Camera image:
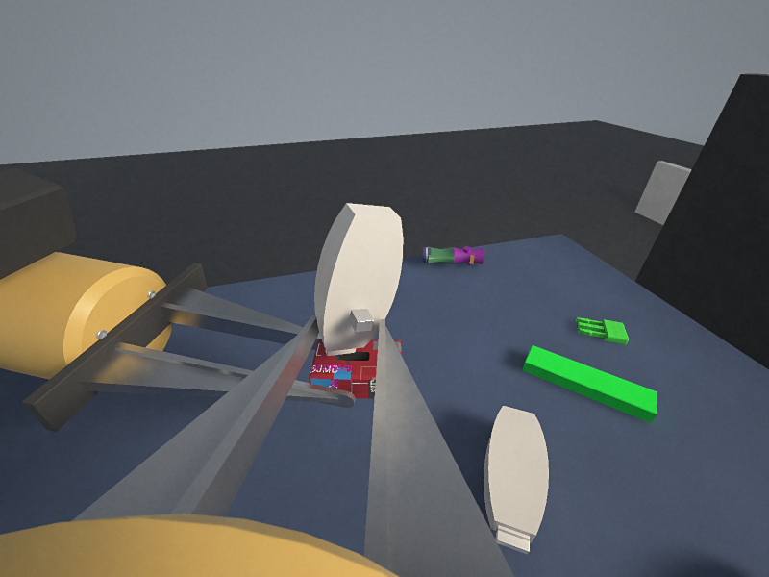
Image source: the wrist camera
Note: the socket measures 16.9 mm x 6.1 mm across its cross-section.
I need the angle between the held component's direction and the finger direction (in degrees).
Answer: 72°
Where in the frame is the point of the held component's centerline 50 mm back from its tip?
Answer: (360, 265)
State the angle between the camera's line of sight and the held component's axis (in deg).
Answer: 47°
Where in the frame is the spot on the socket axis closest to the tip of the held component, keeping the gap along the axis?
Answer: (352, 349)
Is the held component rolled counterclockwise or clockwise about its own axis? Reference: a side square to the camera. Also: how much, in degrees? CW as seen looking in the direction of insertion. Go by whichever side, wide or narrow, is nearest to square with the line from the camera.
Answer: counterclockwise, 27°
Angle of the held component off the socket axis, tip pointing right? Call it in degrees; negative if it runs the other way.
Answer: -13
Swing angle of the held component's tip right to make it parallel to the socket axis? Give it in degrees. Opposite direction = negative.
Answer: 13
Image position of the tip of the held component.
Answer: (340, 351)
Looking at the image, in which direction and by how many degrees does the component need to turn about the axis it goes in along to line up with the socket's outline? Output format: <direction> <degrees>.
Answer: clockwise 24
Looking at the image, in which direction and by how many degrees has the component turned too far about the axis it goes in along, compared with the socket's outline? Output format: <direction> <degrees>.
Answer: counterclockwise 24
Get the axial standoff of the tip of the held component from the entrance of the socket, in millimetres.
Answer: 4.4 mm
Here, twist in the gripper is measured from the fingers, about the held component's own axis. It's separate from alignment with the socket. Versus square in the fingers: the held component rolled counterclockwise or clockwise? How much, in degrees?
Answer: counterclockwise, 24°
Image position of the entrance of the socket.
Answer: (352, 355)
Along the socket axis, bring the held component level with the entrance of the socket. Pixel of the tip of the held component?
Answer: (340, 357)
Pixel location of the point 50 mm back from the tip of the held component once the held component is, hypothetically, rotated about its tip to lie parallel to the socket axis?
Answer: (332, 265)
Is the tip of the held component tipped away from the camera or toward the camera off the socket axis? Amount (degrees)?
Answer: toward, 2°
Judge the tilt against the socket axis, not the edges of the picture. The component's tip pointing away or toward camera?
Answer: toward
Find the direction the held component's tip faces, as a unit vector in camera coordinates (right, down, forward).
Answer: [-0.24, 0.82, 0.52]
